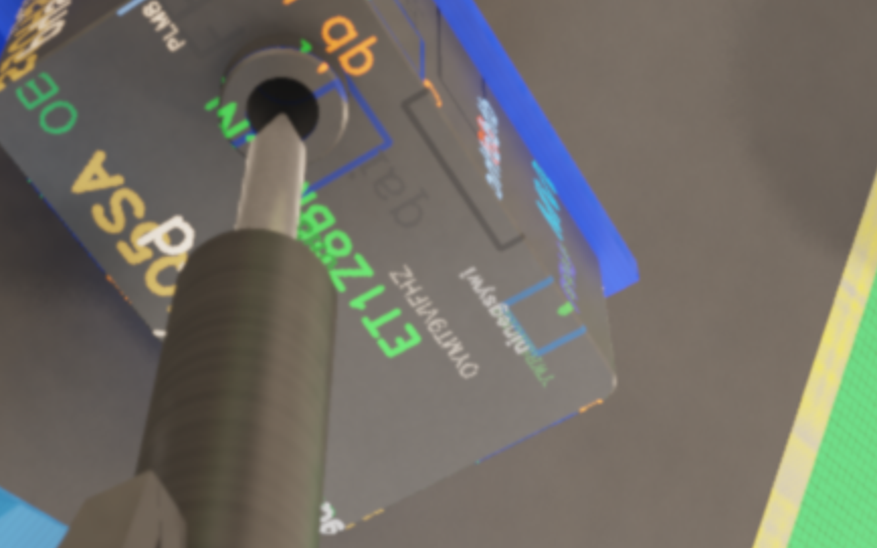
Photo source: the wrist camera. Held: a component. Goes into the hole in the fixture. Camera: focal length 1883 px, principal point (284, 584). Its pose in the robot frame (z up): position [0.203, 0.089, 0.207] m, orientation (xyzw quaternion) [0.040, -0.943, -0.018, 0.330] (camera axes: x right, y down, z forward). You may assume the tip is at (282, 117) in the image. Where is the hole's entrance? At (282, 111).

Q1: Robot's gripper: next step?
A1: It's lined up and straight, so guide it straight in.

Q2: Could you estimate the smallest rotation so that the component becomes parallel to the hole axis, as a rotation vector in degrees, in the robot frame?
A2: [0, 0, 0]

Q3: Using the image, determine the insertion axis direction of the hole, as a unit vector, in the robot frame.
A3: [-0.49, -0.63, -0.61]
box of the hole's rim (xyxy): [245, 76, 319, 146]
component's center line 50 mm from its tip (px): (243, 390)
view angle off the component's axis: 25 degrees
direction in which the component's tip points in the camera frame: [0.06, -0.62, 0.78]
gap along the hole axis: 1.6 mm
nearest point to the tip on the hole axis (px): (281, 118)
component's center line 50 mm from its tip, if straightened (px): (245, 393)
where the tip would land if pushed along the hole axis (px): (283, 110)
